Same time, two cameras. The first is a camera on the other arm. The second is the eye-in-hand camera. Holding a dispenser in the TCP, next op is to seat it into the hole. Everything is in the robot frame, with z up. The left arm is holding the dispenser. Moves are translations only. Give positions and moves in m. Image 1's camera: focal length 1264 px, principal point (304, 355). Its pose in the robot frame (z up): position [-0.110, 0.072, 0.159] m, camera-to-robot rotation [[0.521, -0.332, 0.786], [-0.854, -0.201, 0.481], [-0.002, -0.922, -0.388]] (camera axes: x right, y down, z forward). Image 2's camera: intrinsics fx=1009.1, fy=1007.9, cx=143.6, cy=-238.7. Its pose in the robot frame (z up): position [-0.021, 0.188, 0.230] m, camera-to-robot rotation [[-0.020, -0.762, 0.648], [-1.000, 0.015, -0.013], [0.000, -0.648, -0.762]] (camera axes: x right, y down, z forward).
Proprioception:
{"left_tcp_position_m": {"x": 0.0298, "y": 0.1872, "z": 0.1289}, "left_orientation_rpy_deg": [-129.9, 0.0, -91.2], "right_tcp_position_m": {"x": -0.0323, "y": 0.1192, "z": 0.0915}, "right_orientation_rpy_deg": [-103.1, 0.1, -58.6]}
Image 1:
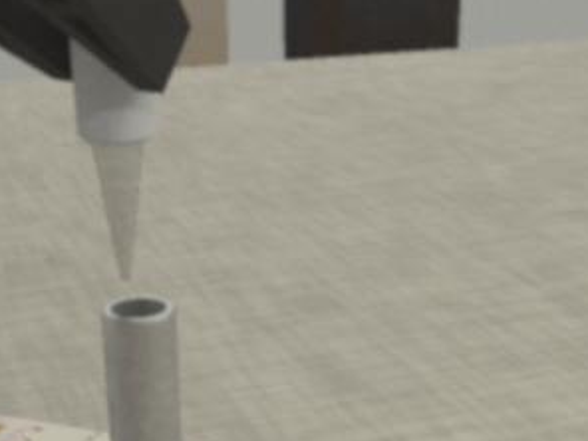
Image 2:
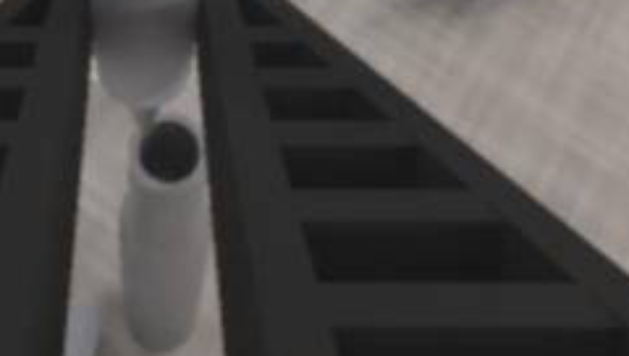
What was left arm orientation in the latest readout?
[-129.9, 0.0, -91.2]

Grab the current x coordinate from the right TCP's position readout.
-0.0323
